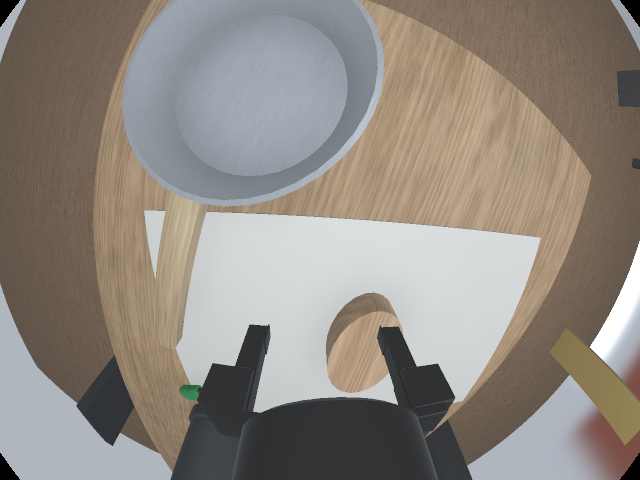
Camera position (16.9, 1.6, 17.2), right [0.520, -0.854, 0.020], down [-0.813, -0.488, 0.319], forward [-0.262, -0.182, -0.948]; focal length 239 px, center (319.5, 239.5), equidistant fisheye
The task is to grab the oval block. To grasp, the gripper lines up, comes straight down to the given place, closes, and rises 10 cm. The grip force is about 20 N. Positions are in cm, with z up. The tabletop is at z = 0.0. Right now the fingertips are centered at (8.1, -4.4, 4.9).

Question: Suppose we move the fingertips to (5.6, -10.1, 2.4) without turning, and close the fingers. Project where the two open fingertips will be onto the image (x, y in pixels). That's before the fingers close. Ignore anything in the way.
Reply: (322, 356) and (402, 353)

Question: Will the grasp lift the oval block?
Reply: Yes

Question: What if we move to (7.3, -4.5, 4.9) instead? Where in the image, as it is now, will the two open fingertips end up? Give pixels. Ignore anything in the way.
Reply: (265, 338) and (370, 340)

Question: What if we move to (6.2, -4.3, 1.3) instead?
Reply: (265, 316) and (352, 319)

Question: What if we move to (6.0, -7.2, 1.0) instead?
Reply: (295, 330) and (377, 330)

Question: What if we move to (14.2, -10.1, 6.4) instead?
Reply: (400, 314) and (492, 305)

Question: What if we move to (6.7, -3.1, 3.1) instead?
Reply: (250, 319) and (347, 323)
